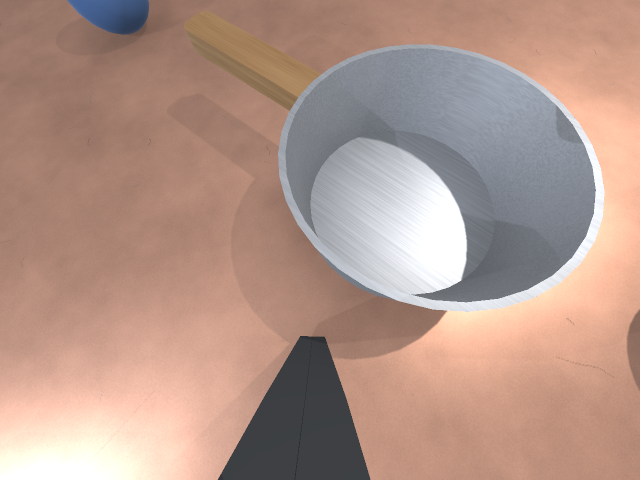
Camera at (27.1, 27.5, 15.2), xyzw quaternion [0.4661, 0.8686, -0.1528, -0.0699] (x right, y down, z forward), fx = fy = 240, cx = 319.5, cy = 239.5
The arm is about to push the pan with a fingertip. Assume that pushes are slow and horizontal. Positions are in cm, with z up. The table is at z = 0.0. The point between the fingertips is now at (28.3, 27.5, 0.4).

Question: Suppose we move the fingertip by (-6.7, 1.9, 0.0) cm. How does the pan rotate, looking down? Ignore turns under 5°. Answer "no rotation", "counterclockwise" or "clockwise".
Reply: counterclockwise
